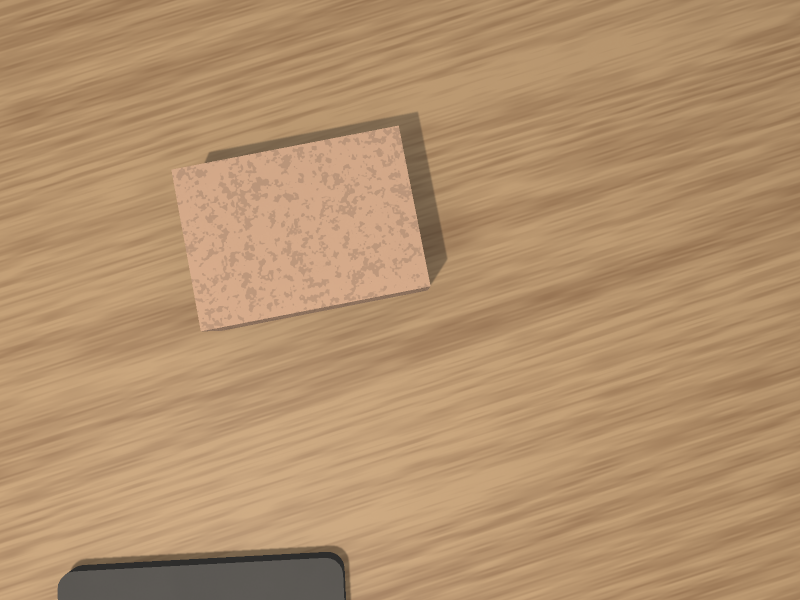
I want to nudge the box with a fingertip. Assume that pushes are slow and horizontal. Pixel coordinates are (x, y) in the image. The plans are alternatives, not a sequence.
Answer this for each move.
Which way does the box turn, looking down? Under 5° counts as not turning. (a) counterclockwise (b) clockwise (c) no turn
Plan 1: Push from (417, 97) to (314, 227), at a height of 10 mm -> b
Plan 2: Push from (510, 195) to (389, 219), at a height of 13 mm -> c
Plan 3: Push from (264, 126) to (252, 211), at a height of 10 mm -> a
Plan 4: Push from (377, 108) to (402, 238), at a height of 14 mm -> b
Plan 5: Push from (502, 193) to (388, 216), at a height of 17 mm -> c
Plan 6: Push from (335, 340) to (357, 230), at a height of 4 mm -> a
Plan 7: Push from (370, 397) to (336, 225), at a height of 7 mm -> a
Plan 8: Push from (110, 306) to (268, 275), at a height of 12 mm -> a
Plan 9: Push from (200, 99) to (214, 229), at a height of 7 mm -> a
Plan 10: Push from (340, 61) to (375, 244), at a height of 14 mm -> b
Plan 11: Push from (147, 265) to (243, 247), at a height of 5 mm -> c
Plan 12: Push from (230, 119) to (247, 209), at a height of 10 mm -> a
